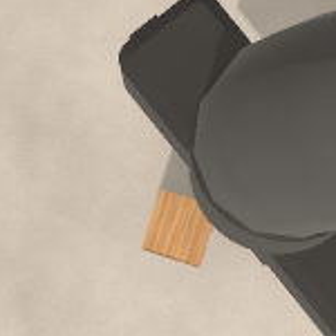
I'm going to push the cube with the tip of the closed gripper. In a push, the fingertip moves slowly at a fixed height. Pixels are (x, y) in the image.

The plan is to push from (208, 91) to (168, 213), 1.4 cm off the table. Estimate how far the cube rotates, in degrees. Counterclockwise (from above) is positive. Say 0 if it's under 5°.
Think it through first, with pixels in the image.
In the image, it goes mostly down.
The center of mass is at (180, 229).
The push's line passes left of the center of mass.
Pushing down, left of the center of mass, turns it counterclockwise.
Answer: 52
